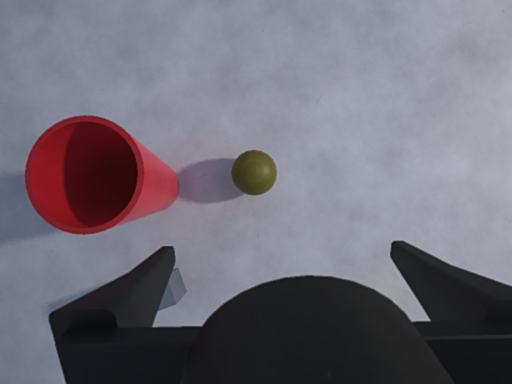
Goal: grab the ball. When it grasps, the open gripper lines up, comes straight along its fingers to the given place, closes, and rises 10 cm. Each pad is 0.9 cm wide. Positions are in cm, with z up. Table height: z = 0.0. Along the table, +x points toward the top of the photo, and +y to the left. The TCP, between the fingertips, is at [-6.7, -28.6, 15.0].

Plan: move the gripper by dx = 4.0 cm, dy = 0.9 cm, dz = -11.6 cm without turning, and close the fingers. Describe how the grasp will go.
It slips out of the fingers as they lift.

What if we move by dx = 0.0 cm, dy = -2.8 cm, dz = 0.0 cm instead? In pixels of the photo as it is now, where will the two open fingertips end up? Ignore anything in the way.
[241, 254] and [457, 249]

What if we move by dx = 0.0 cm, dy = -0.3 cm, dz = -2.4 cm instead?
[193, 246] and [374, 242]

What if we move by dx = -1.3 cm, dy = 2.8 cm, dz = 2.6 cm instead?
[71, 304] and [340, 298]

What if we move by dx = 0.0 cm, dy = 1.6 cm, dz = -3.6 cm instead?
[163, 243] and [331, 239]
